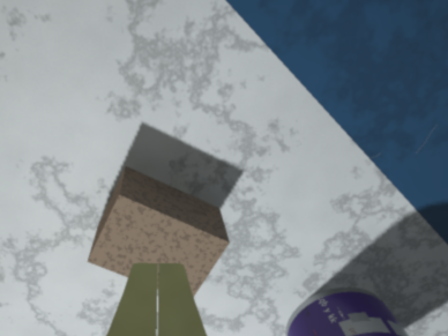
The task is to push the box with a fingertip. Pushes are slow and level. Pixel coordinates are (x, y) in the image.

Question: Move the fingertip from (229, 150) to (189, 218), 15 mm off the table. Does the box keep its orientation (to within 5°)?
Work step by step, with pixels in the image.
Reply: In the image, it goes mostly down.
The center of mass is at (157, 233). Projected to the push's height, it's at (158, 229).
The push's line passes right of the center of mass.
Pushing down, right of the center of mass, turns it clockwise.
Answer: No.
